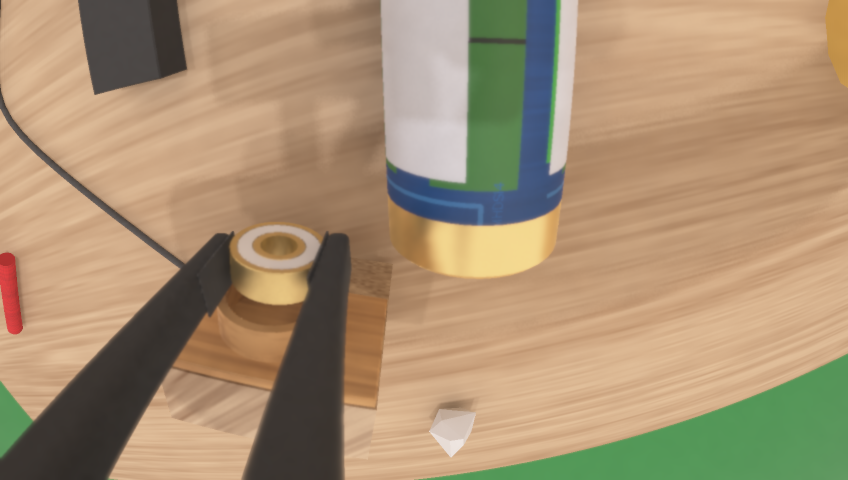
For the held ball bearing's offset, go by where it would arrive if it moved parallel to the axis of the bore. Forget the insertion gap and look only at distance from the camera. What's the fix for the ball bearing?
Move it away from the camera.

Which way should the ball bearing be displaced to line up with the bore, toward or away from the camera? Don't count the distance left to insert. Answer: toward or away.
away

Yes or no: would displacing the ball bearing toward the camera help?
No

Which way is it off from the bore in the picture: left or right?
Right

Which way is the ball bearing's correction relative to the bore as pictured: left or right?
Left
